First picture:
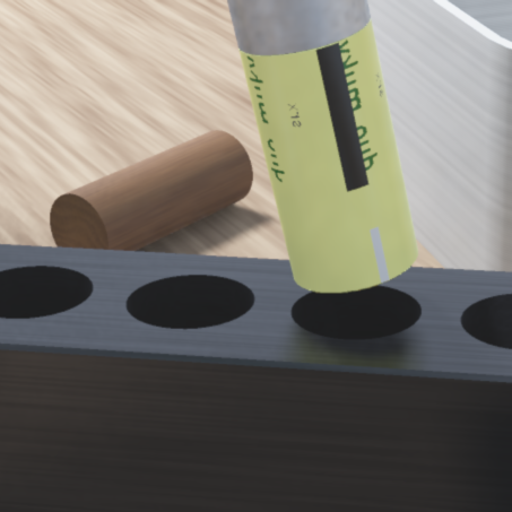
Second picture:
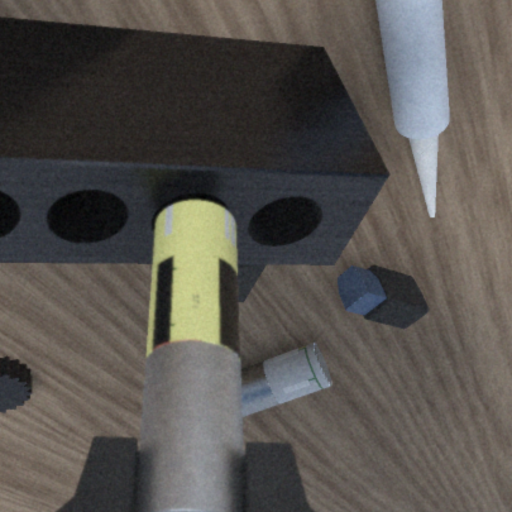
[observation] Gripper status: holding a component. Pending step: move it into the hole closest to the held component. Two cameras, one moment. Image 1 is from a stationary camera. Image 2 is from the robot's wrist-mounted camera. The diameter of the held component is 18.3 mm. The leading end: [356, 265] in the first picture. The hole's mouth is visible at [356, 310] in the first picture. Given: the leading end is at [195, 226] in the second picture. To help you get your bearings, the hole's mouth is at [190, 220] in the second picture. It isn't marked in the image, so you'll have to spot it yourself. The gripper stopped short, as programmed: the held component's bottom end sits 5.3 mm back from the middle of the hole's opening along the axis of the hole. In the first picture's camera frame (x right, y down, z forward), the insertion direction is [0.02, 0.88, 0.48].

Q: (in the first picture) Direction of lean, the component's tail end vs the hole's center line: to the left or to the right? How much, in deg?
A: left, 11 degrees
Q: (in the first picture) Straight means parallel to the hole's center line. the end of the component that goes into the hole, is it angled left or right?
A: right
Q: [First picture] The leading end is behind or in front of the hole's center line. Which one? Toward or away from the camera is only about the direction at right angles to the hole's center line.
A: behind
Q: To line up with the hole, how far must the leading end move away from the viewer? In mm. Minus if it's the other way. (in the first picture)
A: -4
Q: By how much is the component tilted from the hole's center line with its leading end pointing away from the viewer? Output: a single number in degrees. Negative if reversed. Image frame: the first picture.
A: 0
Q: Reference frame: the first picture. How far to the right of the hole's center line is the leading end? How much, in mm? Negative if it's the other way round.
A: 0
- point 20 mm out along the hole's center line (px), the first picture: [354, 179]
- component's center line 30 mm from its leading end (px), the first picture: [312, 67]
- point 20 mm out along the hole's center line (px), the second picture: [205, 289]
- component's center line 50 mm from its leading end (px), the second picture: [191, 440]
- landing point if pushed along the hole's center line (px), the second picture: [191, 208]
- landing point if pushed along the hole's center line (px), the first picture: [356, 299]
